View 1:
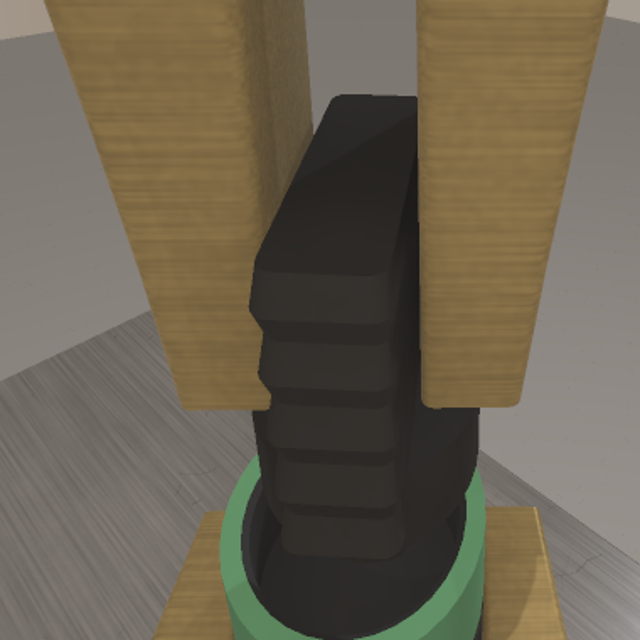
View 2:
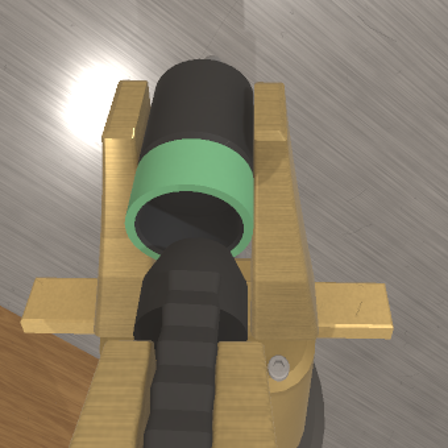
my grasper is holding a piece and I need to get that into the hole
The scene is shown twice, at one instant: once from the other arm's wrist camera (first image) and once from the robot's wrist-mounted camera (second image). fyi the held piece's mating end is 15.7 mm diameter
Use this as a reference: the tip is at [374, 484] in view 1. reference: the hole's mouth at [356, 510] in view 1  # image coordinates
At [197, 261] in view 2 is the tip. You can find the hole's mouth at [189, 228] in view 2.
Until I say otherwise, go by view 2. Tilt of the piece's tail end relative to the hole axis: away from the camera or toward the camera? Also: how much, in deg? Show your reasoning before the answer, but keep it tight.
If it were straight, the piece would be seen about 57° from end-on
It's seen about 56° from end-on
Its tail end leans 57 - 56 = 1° toward the camera, so its tip points away from the camera
So: toward, 1 deg
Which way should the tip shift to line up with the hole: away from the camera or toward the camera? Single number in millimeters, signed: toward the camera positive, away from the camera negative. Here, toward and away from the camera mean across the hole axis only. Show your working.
View 2: tip at [197, 261], hole at [189, 228]
View 1: tip at [374, 484], hole at [356, 510]
Let g be the gap along the axis, d the offset away from view 2's camera, and s the offset to the right in view 2
s ≈ 1.9 mm
In view 2 it looks 4.5 mm out along the axis: 0.81 g + 0.58 d - 0.01 s = 4.5
In view 1 it looks 1.4 mm out along the axis: 0.55 g - 0.8 d - 0.26 s = 1.4
Solving: g = 4.9 mm, d = 1.0 mm
So: 1.0
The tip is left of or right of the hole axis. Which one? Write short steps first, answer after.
Tip at [197, 261], hole at [189, 228]
Gap along the axis ≈ 4.9 mm
Pushed straight in, it lands at [200, 232]
Its miss has a component of 11.6 px right
Scale that way ≈ 6.17 px/mm
Offset = 11.6 / 6.17 = 1.9 mm
So: right
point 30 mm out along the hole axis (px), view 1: [331, 203]
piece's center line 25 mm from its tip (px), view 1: [358, 212]
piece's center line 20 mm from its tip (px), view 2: [183, 411]
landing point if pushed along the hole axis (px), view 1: [376, 525]
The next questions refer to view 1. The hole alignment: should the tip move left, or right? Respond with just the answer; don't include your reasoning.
left
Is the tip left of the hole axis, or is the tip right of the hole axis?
right
